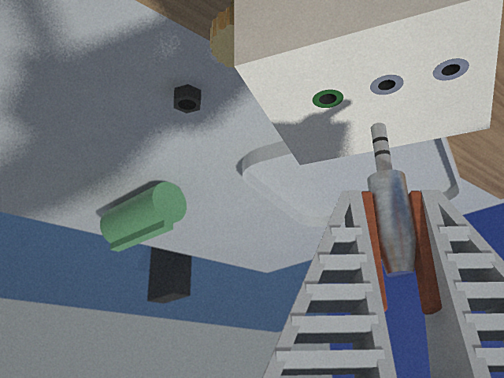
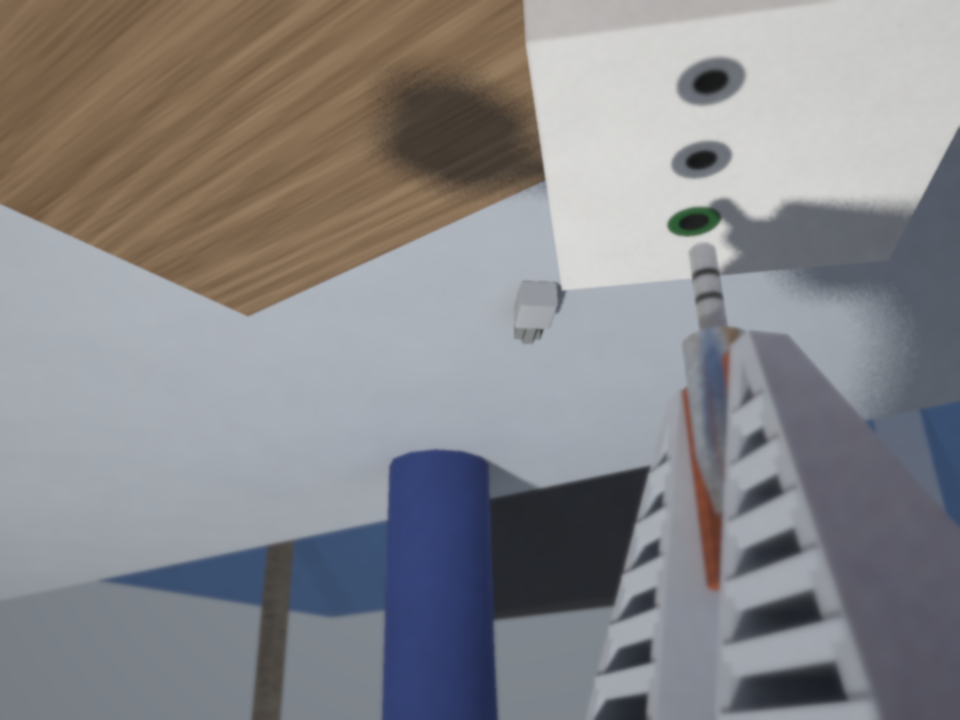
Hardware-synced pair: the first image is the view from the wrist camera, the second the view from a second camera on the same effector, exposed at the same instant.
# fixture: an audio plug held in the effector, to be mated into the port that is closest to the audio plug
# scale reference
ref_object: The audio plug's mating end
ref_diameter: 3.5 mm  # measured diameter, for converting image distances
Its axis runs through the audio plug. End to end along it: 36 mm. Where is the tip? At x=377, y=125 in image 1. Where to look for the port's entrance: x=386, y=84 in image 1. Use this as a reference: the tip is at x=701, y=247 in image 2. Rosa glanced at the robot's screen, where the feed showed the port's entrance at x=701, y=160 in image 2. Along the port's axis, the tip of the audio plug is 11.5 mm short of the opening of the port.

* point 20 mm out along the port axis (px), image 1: x=398, y=155
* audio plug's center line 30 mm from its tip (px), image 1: x=396, y=246
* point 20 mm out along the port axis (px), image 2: x=721, y=289
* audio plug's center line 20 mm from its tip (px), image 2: x=722, y=385
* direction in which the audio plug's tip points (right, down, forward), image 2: [-0.02, -0.91, 0.42]
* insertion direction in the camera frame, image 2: [-0.02, -0.91, 0.42]
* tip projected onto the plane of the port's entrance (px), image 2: x=690, y=176
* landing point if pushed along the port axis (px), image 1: x=371, y=85

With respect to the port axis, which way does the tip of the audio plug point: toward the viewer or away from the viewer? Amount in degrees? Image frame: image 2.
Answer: 0°
